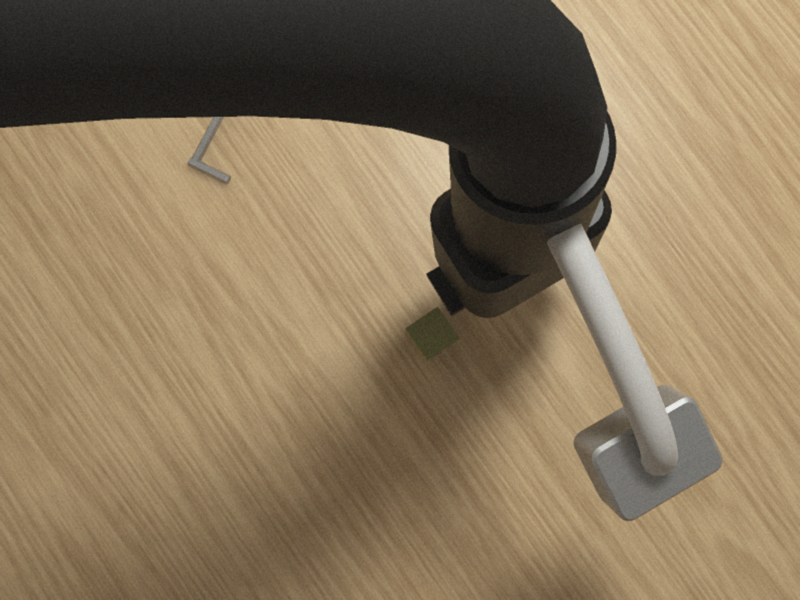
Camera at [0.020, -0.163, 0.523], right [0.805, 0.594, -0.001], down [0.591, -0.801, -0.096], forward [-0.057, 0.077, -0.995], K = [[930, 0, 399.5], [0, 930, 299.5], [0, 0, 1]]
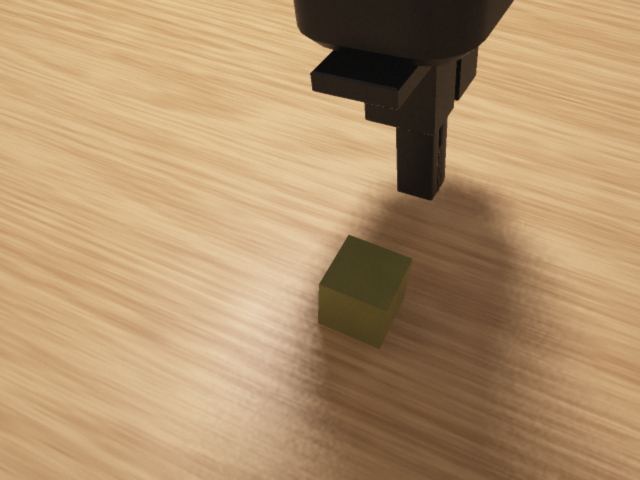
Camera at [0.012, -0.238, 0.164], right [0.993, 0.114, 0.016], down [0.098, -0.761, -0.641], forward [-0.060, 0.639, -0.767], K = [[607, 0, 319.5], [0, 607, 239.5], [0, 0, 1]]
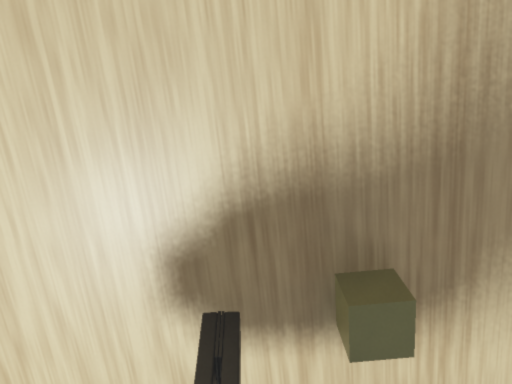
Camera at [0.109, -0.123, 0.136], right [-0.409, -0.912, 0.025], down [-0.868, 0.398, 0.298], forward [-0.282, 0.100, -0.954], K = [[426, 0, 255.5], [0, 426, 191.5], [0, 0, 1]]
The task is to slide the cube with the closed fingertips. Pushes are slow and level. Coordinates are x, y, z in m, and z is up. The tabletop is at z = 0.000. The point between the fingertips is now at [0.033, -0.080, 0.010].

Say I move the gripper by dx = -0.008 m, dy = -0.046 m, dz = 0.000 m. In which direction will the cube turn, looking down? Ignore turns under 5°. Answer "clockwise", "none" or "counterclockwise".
clockwise
